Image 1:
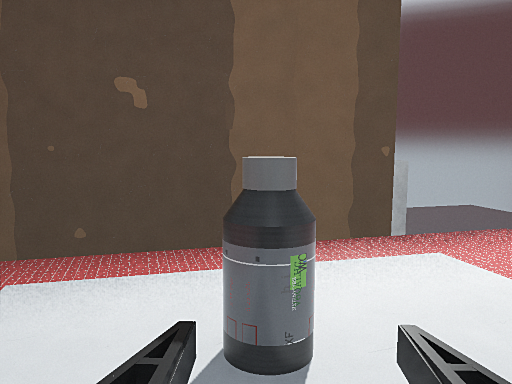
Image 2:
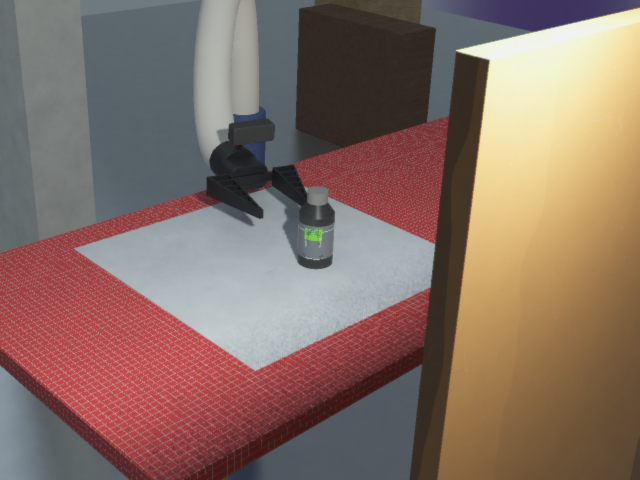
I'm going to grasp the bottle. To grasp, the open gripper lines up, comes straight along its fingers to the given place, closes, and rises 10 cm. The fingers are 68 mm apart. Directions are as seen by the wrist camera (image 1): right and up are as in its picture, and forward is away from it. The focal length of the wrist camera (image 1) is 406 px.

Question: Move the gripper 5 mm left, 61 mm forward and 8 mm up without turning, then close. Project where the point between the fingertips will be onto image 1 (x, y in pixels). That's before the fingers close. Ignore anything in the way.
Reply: [273, 278]

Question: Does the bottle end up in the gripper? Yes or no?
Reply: No
